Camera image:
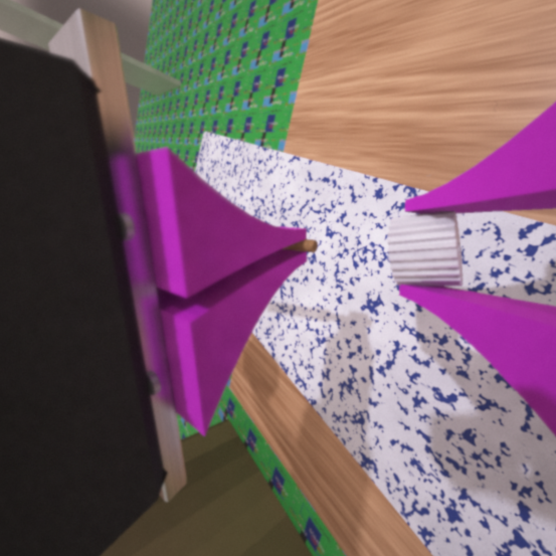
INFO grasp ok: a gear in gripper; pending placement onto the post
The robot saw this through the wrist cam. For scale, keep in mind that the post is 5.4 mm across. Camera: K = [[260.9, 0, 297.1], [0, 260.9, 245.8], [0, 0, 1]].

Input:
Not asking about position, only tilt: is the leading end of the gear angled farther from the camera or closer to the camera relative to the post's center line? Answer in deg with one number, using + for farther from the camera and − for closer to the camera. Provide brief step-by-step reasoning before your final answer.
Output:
If it were straight, the gear would be seen about 82° from end-on
It's seen about 76° from end-on
Its rear end leans 82 - 76 = 6° closer to the camera, so its leading end points farther from the camera
Final answer: 6
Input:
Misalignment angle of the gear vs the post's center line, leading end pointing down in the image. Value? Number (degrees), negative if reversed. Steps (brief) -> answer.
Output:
Leading end at [397, 251]
20 mm back along its center line: [457, 247]
If it were straight, that would be at [457, 257]
The difference has a component of 10.2 px up in the image
At about 2.88 px/mm, that's 10.2 / 2.88 = 3.5 mm
Its rear end leans asin(3.5 / 20) = 10° that way, so its leading end points down in the image
Final answer: 10
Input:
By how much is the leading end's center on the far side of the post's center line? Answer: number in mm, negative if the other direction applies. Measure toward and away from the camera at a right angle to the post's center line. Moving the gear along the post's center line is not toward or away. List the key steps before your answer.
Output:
Leading end at [397, 251], post at [315, 246]
Gap along the axis ≈ 29.9 mm
Pushed straight on, it lands at [326, 244]
Its miss has a component of 10.3 px farther from the camera
Scale that way ≈ 0.95 px/mm
Offset = 10.3 / 0.95 = 10.8 mm
Final answer: 10.8
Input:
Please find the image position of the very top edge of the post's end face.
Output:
[316, 239]
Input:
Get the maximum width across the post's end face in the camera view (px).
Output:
13
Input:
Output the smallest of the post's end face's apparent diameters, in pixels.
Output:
6
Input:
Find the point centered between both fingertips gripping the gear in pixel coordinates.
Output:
[414, 248]
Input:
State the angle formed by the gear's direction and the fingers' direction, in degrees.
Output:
33
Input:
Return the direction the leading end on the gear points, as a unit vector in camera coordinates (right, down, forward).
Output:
[-0.82, 0.08, 0.57]
